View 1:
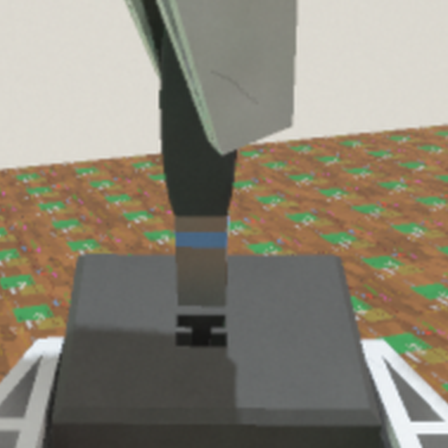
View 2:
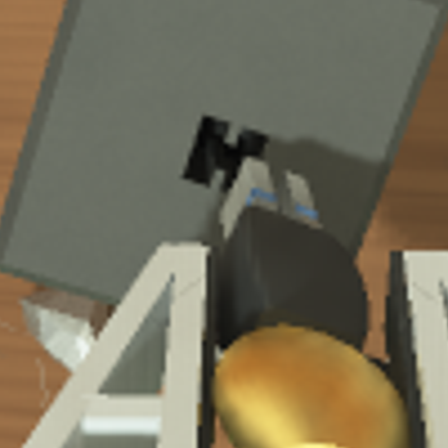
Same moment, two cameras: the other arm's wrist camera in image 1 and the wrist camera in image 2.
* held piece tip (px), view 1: (203, 291)
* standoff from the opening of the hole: 9 mm
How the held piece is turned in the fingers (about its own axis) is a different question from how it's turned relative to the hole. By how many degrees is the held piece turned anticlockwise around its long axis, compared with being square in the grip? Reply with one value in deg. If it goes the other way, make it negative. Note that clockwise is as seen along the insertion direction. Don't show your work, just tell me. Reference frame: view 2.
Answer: -22
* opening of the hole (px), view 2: (225, 157)
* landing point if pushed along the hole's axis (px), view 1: (201, 345)
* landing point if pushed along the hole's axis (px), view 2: (256, 168)
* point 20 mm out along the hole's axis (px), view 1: (205, 208)
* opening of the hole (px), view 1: (201, 330)
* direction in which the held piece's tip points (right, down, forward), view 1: [0.05, 0.72, 0.69]
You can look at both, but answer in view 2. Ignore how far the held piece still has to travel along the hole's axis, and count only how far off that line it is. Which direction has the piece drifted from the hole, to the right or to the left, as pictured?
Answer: It has drifted to the right.
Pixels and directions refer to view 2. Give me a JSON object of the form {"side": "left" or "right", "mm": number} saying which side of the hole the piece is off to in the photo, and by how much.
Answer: {"side": "right", "mm": 3}
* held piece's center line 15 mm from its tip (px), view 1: (201, 193)
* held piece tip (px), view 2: (262, 194)
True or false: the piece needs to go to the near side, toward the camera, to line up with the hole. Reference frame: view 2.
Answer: True
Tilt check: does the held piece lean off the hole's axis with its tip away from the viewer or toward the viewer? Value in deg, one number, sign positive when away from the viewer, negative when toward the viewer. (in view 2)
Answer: -2
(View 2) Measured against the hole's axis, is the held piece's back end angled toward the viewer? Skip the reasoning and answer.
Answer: no
